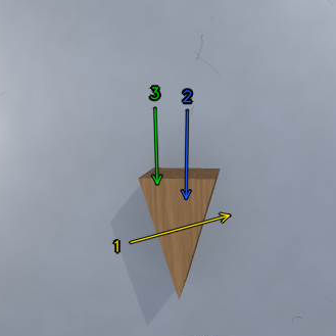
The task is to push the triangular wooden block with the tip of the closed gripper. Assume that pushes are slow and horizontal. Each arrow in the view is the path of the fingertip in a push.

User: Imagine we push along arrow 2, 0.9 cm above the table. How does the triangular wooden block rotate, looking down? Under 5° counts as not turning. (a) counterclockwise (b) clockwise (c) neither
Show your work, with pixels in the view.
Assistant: The push goes from (187, 110) to (186, 198).
In the view, it goes mostly down.
The center of mass is at (182, 212). Projected to the push's height, it's at (185, 207).
The push's line passes through the center of mass.
Pushing down, through the center of mass, slides it with almost no turn.
Answer: c
